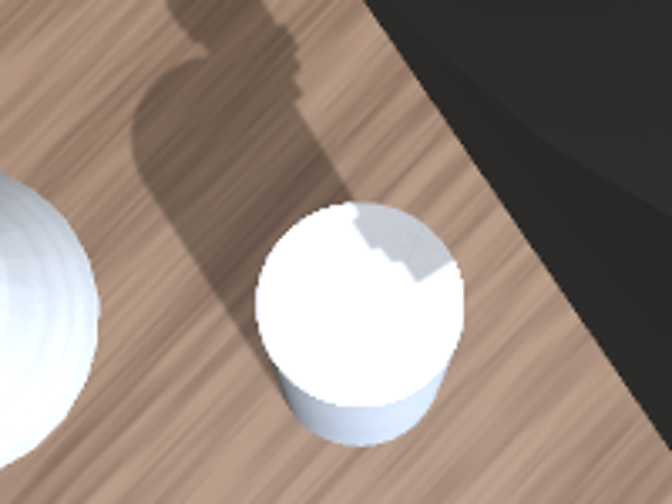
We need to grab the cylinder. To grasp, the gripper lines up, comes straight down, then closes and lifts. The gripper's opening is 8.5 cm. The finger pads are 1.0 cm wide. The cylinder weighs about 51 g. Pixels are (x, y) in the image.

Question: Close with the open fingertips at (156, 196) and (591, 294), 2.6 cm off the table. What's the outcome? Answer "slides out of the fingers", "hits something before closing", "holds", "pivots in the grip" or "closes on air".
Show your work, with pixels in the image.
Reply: Way in: clear.
The fingers overlap it by 3.6 cm from their tips.
They meet a corner or a slope.
That's too steep for friction to hold.
Answer: slides out of the fingers
